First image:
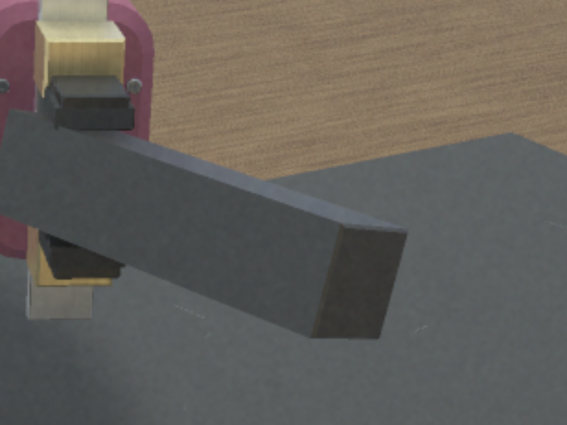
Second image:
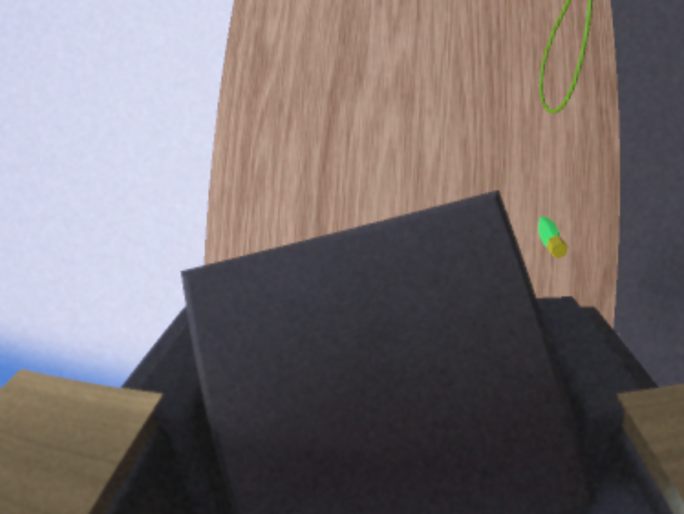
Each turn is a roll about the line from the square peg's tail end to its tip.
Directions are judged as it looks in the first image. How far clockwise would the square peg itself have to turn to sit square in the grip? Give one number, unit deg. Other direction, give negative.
-15
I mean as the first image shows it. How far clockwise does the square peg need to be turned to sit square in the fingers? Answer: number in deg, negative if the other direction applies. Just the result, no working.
-15
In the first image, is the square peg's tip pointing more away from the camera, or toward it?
Toward
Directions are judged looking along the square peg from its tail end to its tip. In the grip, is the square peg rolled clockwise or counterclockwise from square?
Counterclockwise
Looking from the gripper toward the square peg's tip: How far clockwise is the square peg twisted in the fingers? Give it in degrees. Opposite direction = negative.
-15
